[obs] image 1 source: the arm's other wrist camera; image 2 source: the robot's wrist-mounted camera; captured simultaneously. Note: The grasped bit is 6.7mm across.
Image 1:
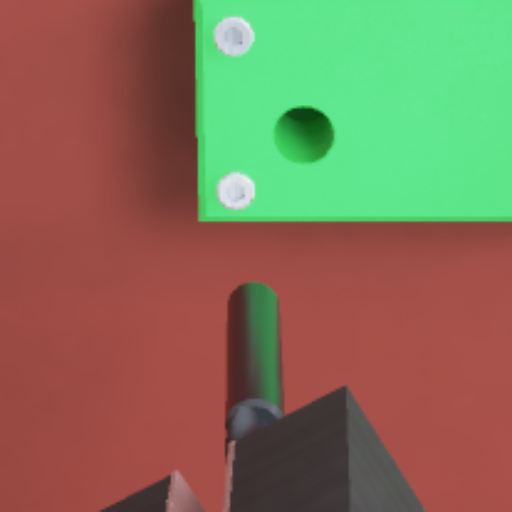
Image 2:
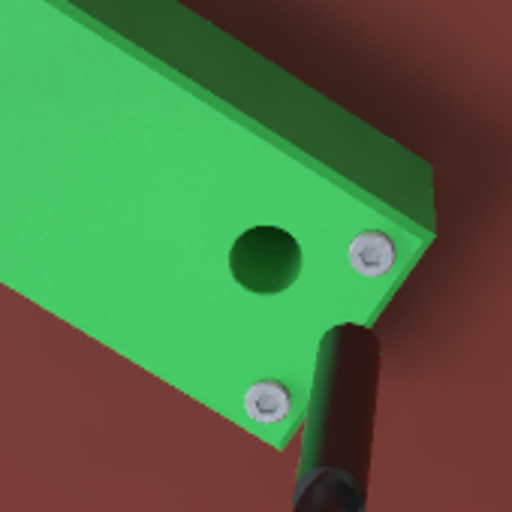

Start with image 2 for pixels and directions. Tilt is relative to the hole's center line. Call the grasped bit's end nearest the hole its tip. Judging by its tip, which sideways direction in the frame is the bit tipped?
Right

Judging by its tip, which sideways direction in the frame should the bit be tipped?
Left

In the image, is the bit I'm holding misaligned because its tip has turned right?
Yes

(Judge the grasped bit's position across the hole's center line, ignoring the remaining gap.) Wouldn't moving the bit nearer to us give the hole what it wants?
No

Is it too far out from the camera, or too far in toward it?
Too far in toward the camera, 5.3 mm.

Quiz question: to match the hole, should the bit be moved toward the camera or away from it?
Away from it

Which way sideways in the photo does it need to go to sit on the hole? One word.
left

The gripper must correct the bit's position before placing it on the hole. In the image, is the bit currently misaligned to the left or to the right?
To the right
